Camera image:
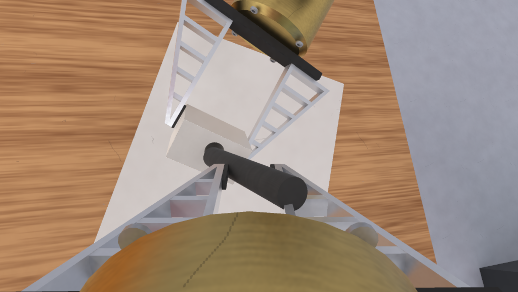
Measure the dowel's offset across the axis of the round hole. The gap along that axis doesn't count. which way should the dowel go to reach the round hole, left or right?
right
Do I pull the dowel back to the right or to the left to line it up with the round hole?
right
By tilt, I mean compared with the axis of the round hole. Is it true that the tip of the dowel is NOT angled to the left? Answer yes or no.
no
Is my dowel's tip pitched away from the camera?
Yes.
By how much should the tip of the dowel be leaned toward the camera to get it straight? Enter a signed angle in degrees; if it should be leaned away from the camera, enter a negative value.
13°
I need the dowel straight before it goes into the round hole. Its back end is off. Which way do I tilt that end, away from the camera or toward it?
Away from the camera.
